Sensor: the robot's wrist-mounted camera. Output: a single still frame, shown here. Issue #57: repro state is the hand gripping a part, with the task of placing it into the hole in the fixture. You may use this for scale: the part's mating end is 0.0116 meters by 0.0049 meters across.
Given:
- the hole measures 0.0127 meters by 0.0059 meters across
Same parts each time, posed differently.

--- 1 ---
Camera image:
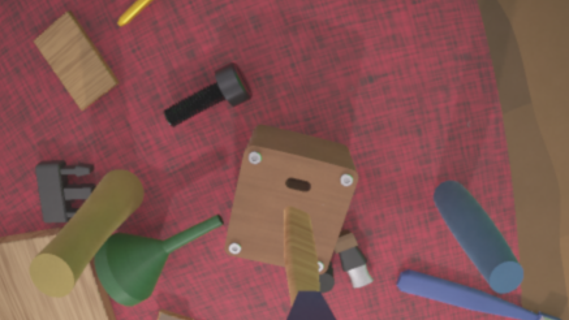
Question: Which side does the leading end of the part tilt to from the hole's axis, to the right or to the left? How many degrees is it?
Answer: Left, 2 deg
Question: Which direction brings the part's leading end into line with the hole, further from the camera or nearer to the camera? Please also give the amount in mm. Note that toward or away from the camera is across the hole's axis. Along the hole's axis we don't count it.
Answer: Nearer, 2 mm
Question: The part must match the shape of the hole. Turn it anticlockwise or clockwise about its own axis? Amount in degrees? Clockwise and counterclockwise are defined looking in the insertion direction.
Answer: Anticlockwise, 10 deg
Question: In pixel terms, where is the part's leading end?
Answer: (296, 211)
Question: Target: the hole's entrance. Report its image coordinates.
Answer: (298, 184)
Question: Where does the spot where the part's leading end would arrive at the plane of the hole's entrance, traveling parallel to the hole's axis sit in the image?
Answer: (297, 189)

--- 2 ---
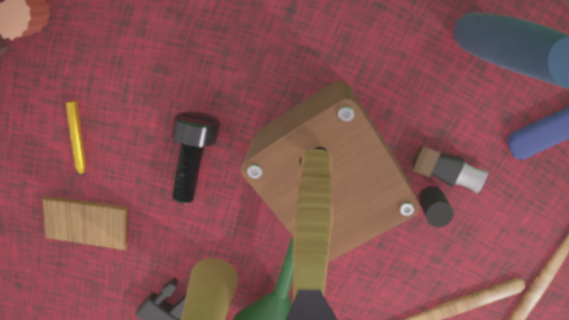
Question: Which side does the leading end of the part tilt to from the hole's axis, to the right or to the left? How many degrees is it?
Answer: Right, 2 deg
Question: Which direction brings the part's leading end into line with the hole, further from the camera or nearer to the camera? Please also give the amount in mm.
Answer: Further, 3 mm
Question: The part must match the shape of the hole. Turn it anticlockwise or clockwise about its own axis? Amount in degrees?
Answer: Anticlockwise, 35 deg
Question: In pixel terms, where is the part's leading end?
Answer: (317, 152)
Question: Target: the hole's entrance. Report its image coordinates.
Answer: (313, 157)
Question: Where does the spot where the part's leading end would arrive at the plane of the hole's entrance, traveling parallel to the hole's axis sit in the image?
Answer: (317, 151)

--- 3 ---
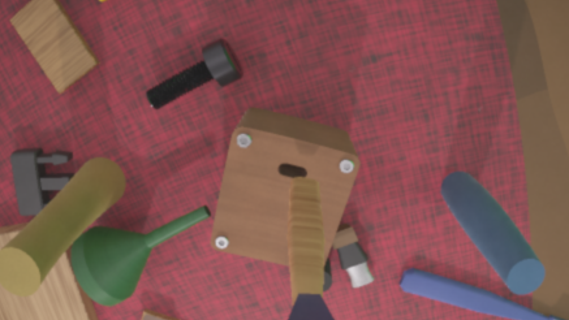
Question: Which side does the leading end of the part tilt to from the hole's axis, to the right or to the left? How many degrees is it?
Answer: 0 deg
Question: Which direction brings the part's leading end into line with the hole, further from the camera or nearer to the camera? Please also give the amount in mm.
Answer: Nearer, 2 mm
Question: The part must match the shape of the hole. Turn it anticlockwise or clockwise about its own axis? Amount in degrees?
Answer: Clockwise, 8 deg
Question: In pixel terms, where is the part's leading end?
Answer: (304, 180)
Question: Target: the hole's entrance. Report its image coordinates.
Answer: (292, 171)
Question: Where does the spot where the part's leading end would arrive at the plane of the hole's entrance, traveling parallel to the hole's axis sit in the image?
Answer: (304, 175)
